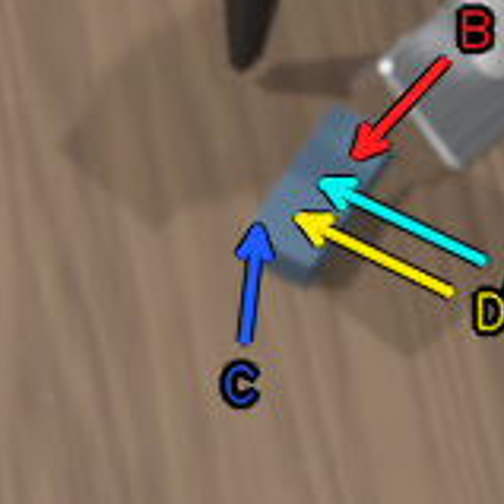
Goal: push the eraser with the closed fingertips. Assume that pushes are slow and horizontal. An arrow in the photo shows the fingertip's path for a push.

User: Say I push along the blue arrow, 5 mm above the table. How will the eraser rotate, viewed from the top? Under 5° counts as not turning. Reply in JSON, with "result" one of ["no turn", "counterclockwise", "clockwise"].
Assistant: {"result": "clockwise"}
